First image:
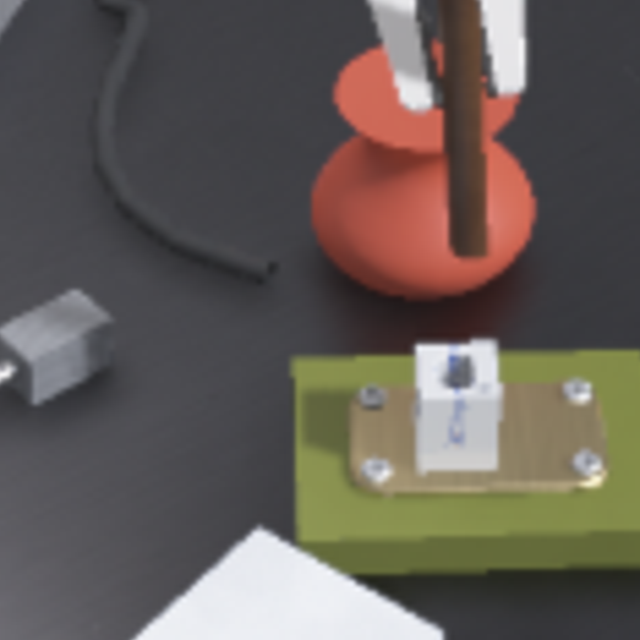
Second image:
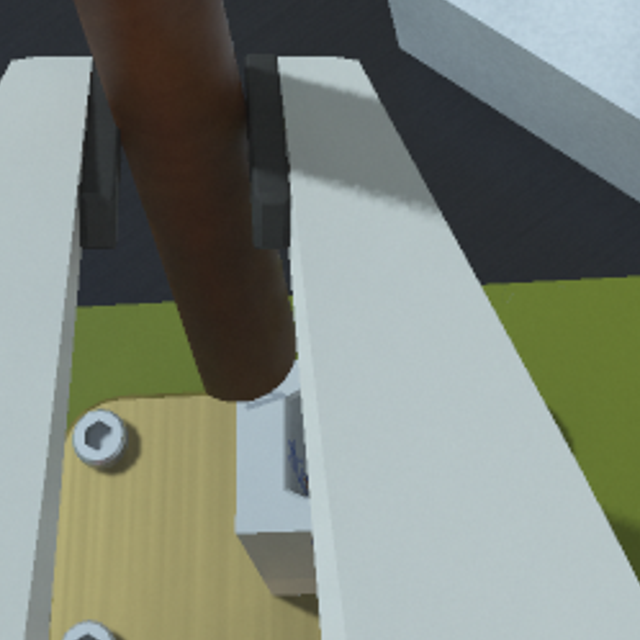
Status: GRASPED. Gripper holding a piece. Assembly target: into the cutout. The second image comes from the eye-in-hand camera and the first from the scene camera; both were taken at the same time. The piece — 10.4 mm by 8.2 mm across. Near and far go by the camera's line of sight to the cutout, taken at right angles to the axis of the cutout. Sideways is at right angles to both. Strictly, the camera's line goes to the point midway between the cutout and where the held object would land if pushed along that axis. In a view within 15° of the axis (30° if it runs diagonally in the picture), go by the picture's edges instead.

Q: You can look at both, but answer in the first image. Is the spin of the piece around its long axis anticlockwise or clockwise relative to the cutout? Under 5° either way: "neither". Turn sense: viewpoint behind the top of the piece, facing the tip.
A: neither
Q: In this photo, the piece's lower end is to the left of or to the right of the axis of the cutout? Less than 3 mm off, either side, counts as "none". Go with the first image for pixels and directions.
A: none
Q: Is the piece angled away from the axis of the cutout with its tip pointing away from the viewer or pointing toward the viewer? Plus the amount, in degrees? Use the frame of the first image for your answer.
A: 0°
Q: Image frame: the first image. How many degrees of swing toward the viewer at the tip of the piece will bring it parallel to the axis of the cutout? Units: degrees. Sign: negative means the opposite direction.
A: 0
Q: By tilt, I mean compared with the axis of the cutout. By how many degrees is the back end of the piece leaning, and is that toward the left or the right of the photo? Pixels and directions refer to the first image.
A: 4°, toward the left.
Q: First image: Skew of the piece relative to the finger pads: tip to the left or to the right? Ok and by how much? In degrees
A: 7° left
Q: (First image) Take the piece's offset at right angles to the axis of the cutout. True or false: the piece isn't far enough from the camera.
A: False
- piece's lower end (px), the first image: x=473, y=245
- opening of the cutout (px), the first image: x=458, y=370
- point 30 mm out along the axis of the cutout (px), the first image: x=463, y=265
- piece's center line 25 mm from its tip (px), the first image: x=469, y=153
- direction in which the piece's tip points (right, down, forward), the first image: [0.00, 0.81, 0.58]
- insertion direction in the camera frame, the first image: [-0.08, 0.82, 0.57]
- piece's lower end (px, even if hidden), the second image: x=239, y=345
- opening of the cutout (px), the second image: x=319, y=442
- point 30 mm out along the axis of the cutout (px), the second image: x=270, y=328
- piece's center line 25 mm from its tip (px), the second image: x=204, y=224
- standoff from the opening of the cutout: 0.033 m
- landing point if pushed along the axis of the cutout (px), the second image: x=298, y=469
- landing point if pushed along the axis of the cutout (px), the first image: x=467, y=361
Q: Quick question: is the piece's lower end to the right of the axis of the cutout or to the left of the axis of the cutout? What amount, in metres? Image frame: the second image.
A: 0.003 m left
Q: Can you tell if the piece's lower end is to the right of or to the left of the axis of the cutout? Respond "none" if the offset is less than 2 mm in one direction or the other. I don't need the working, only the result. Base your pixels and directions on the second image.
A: left
